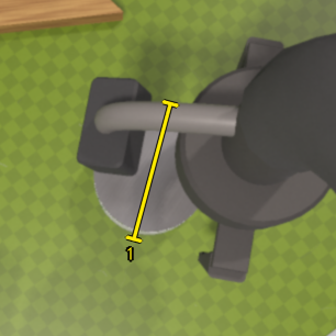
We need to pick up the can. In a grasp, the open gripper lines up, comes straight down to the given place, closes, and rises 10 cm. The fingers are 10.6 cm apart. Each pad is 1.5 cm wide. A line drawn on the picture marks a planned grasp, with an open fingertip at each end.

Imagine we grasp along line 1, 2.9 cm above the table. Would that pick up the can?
Yes
